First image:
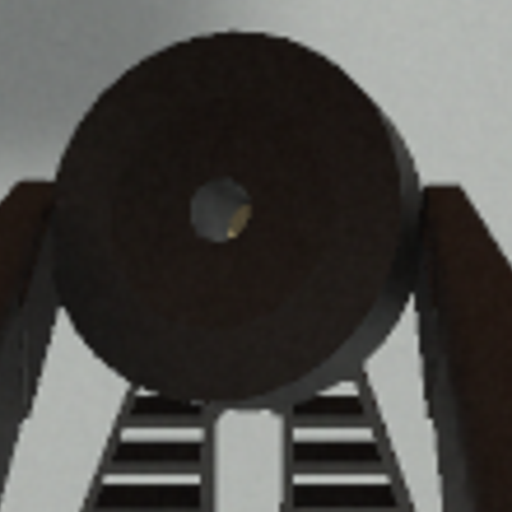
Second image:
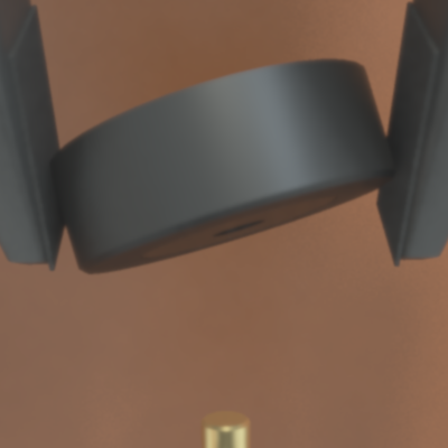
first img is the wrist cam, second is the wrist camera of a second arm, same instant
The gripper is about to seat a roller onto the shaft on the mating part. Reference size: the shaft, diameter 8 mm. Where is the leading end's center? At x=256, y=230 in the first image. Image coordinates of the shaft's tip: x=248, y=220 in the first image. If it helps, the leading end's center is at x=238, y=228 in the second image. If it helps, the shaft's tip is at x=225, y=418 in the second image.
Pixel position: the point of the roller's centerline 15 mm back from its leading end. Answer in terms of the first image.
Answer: x=222, y=211

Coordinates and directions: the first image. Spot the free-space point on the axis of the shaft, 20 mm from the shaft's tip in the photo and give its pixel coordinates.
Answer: x=243, y=224

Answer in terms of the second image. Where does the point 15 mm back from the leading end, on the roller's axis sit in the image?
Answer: x=210, y=135

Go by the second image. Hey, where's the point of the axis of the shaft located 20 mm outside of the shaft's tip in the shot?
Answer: x=224, y=298

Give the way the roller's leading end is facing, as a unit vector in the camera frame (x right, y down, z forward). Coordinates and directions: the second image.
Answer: [0.29, 0.96, -0.01]

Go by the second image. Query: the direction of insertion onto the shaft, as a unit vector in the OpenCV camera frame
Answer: [0.01, 0.98, 0.20]

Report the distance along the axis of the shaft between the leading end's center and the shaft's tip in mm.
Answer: 31.2 mm

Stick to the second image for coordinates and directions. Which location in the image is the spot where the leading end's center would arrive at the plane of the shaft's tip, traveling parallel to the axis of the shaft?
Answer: x=239, y=419

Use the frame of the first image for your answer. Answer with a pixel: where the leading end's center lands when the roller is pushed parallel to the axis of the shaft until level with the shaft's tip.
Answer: x=262, y=223

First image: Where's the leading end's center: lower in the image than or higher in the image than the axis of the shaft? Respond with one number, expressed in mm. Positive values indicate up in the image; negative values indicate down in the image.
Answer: -0.6

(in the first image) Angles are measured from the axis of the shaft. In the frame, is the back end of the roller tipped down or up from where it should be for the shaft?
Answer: up

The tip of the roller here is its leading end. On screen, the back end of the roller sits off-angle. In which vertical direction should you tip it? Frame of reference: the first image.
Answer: Down

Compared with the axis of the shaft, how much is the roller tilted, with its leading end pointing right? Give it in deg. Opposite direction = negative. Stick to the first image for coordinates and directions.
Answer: 16

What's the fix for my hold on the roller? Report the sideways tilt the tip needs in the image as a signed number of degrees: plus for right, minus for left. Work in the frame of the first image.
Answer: -16°

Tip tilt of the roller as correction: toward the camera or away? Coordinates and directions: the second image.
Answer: As correction, the tip should be tilted 12° away from the camera.
